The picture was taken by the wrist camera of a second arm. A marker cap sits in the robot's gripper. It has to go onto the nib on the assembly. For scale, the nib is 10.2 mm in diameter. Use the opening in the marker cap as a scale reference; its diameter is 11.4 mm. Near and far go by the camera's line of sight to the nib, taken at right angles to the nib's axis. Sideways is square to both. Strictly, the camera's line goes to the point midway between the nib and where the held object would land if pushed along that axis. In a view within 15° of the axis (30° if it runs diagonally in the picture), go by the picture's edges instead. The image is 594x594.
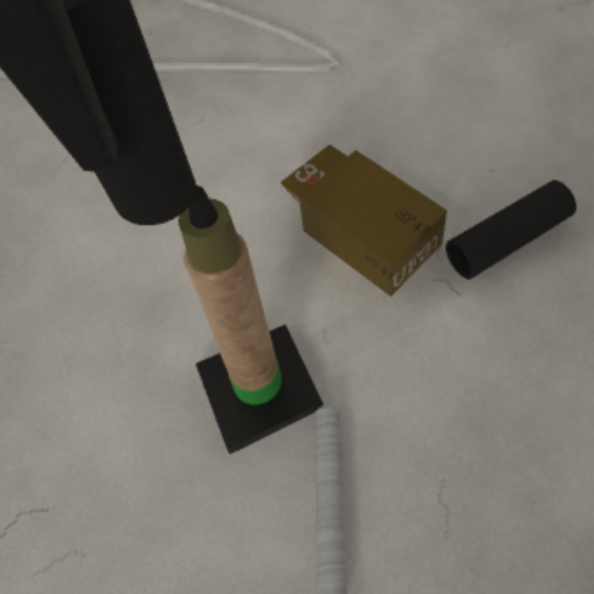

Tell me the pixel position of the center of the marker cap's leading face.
(155, 193)

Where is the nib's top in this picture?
(195, 192)

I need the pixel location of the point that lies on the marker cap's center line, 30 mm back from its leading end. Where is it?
(97, 65)

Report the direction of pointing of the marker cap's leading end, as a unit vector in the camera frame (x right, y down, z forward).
[-0.06, 0.57, 0.82]

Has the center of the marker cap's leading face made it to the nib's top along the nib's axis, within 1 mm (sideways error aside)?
yes

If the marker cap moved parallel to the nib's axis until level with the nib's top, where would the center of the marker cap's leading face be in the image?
(156, 195)

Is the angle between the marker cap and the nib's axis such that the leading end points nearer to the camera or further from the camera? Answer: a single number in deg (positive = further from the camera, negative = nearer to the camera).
4

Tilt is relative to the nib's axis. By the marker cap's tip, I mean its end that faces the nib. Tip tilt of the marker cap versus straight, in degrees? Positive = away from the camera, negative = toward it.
+4°
